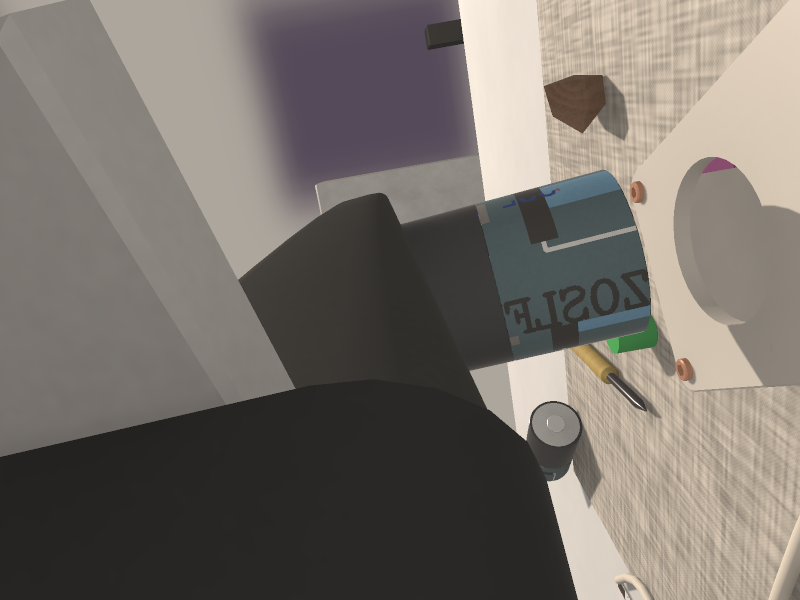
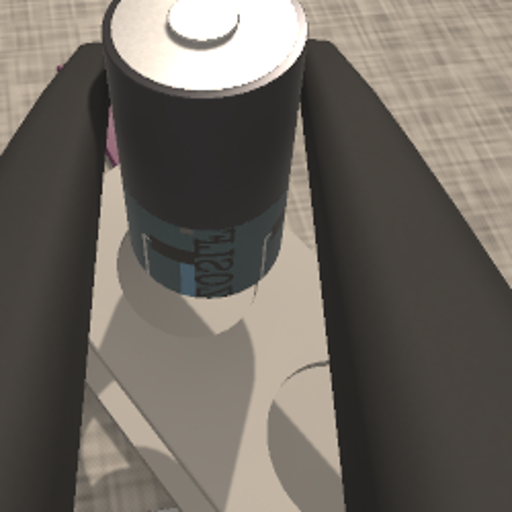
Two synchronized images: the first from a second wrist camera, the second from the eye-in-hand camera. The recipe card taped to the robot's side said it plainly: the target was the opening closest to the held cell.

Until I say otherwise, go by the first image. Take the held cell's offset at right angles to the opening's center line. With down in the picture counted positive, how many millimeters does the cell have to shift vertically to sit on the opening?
2 mm

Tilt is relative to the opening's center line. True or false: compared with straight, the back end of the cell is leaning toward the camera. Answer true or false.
false

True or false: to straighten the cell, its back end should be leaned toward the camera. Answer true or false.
true

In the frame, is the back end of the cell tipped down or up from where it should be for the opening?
down

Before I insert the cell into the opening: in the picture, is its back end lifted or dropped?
Dropped
